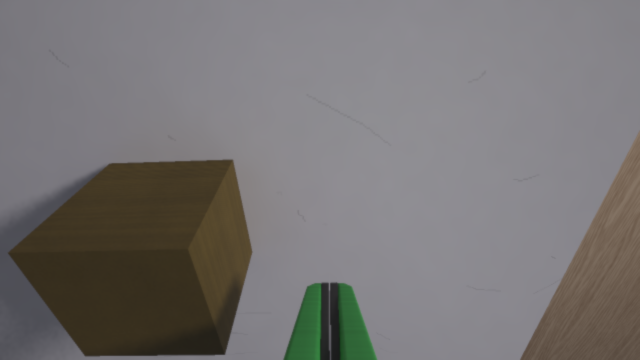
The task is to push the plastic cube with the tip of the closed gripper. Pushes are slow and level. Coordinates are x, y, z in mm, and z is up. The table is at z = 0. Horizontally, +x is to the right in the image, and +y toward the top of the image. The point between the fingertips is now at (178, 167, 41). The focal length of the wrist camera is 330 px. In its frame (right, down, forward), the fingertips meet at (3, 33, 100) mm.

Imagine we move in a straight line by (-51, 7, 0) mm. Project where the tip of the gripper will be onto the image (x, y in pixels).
(154, 271)

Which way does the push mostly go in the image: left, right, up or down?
left

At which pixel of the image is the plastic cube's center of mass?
(163, 252)

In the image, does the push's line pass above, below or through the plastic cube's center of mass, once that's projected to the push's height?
Above it

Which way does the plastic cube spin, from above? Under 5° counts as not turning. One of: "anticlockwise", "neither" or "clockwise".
anticlockwise

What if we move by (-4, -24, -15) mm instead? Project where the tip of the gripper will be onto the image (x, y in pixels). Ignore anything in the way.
(318, 299)

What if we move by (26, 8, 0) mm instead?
(420, 271)

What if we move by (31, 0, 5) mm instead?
(437, 305)

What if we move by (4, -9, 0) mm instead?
(342, 308)

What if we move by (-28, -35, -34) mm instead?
(266, 278)

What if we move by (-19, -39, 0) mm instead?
(276, 359)
